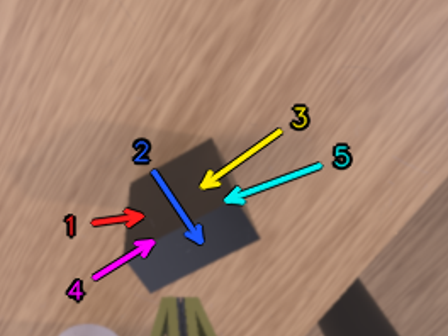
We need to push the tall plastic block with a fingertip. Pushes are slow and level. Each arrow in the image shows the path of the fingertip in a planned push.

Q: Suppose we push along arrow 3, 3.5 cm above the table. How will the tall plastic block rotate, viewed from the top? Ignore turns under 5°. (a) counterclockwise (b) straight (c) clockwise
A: b
